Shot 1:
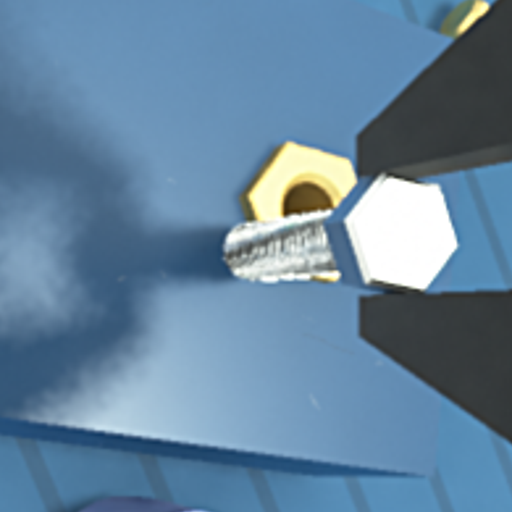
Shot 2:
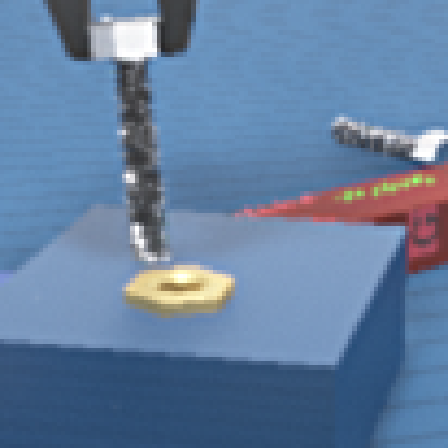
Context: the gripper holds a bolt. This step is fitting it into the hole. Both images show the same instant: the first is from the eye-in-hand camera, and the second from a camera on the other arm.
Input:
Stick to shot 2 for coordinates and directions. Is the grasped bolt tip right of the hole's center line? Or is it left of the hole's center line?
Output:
Left

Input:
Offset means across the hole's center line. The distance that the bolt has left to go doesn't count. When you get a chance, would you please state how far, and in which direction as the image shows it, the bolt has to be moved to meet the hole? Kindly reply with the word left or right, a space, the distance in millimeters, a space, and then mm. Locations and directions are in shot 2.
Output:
right 5.2 mm

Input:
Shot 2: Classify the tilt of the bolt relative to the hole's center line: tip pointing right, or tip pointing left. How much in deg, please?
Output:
4 degrees right

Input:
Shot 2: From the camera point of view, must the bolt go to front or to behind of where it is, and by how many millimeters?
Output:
To front, 12.2 mm

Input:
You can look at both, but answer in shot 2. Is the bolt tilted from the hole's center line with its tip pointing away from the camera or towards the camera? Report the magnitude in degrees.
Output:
9 degrees towards

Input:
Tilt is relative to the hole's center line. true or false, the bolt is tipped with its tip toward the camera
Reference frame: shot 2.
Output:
true

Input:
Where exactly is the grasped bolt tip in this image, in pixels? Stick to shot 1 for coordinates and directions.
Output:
[249, 252]

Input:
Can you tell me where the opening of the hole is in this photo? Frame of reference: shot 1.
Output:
[313, 211]

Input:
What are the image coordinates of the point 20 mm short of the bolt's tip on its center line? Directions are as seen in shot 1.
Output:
[308, 245]

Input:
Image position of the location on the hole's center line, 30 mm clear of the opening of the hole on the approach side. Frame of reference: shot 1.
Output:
[441, 175]

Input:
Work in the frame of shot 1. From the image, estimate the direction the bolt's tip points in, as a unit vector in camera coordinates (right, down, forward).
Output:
[-0.49, 0.02, 0.87]

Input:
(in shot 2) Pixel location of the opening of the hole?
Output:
[179, 282]

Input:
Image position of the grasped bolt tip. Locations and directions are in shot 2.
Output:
[151, 260]

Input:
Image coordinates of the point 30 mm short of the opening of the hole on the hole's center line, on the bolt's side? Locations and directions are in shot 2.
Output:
[175, 128]

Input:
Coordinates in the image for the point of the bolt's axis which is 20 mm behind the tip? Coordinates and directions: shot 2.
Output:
[140, 158]

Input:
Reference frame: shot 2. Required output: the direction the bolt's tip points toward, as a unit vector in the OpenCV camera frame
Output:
[0.06, 0.97, 0.25]

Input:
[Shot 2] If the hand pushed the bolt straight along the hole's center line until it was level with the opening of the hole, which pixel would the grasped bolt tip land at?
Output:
[151, 263]

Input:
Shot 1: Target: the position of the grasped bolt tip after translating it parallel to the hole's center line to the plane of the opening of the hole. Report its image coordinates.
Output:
[246, 252]

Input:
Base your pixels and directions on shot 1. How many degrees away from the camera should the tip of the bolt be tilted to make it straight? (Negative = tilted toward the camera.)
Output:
-10°

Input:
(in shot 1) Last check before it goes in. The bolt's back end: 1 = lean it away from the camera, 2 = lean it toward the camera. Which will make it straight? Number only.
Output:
1
